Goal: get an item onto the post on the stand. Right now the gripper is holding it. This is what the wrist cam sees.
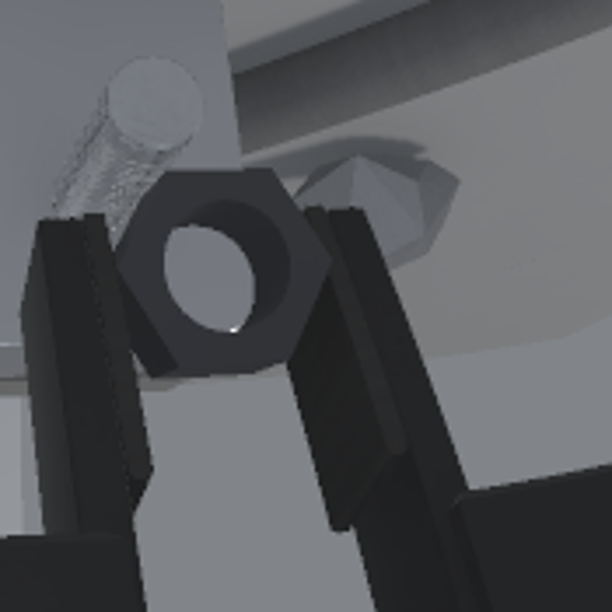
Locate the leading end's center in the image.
(196, 286)
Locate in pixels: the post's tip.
(157, 100)
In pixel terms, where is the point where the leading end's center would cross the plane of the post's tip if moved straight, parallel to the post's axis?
(183, 296)
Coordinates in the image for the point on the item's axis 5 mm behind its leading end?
(219, 271)
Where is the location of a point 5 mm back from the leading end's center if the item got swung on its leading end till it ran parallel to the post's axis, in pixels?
(218, 268)
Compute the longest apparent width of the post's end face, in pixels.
100 px
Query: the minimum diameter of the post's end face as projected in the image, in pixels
90 px
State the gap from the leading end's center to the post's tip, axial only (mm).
3.1 mm
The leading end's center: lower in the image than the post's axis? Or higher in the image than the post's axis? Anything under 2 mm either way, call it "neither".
lower
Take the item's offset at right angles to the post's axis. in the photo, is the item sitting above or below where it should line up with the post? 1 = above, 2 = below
2
